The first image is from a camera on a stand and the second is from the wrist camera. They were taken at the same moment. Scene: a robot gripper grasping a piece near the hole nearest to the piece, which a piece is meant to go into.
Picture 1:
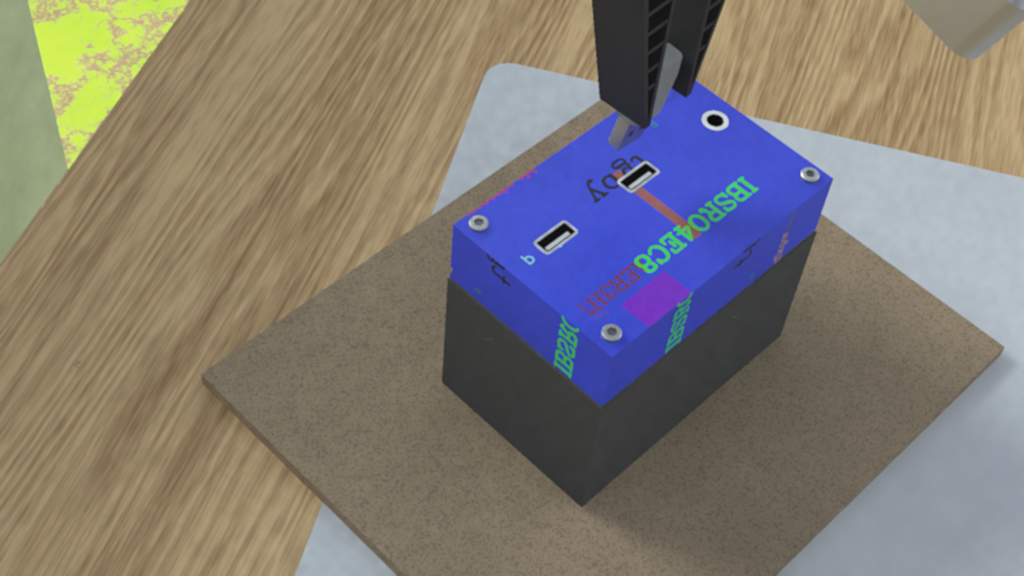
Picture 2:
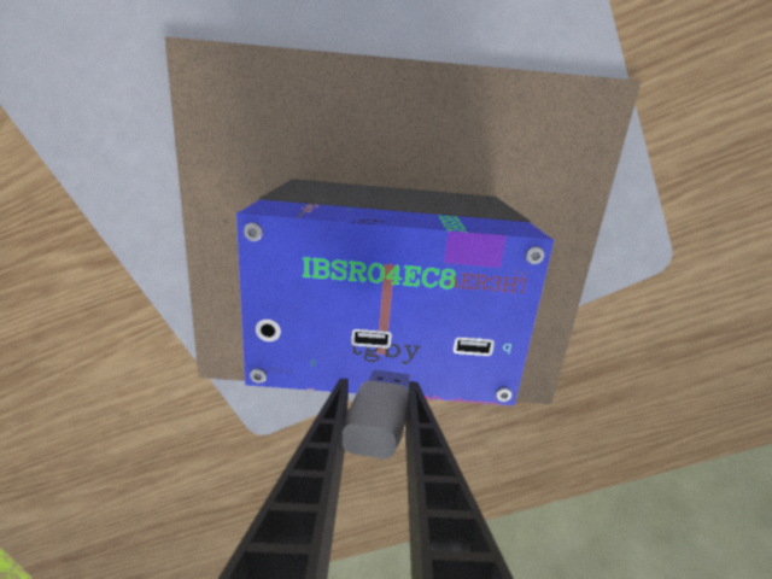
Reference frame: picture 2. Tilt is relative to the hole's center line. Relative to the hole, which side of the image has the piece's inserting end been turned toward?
Right
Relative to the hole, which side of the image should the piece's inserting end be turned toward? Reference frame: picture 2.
Left
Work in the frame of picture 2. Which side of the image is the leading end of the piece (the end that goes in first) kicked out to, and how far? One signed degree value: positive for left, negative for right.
-10°
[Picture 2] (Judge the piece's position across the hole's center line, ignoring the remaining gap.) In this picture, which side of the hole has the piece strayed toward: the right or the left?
It has strayed toward the right.
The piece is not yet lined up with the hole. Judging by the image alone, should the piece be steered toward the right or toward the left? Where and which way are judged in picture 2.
Toward the left
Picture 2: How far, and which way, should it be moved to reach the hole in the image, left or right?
7 mm left
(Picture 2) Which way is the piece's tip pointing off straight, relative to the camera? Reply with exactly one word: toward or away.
away
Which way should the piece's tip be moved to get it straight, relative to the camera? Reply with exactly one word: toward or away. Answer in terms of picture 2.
toward
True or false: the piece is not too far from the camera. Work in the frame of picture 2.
False
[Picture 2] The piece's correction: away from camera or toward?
Toward the camera.
